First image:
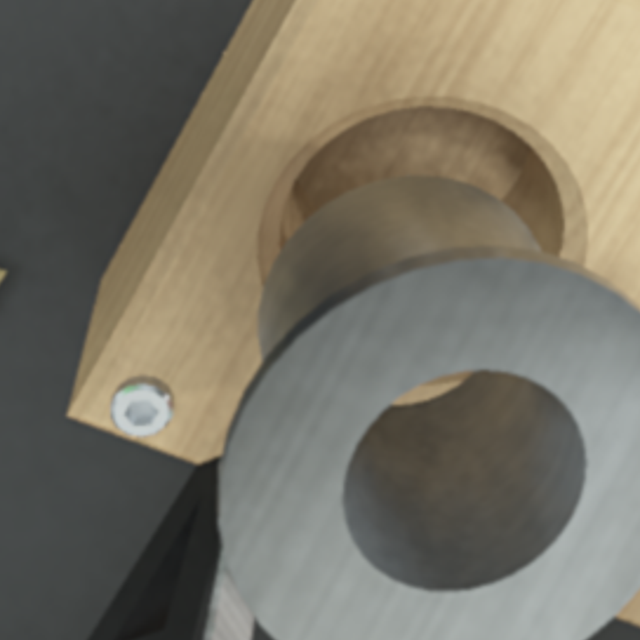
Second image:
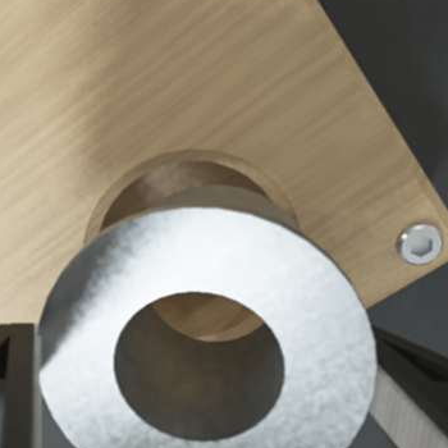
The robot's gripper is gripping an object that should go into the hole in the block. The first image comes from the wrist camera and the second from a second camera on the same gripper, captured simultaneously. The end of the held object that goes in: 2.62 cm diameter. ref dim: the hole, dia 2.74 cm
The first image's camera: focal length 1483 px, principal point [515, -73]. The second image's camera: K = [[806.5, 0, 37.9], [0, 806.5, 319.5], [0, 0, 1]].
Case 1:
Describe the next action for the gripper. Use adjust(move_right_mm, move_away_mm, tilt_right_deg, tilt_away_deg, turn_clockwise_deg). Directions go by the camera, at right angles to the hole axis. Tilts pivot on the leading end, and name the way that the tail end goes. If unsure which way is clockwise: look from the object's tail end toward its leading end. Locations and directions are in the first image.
adjust(2.3, -0.8, -7, 5, 0)
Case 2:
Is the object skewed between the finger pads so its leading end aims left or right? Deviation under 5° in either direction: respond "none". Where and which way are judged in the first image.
Left
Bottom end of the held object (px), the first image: [406, 312]
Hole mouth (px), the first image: [424, 246]
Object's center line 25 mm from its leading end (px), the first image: [465, 477]
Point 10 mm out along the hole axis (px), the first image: [432, 306]
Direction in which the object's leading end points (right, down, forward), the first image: [-0.24, -0.24, 0.94]
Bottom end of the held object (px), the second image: [212, 280]
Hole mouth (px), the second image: [190, 257]
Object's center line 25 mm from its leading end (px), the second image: [197, 366]
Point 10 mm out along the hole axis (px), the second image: [194, 281]
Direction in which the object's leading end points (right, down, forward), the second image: [0.26, -0.41, 0.87]
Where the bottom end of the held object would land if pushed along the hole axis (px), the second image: [207, 258]
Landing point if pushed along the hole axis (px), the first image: [401, 256]
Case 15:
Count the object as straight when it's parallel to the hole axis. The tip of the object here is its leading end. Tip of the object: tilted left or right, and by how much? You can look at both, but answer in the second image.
Right by 8.5°
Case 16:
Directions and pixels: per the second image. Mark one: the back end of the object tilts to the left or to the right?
left
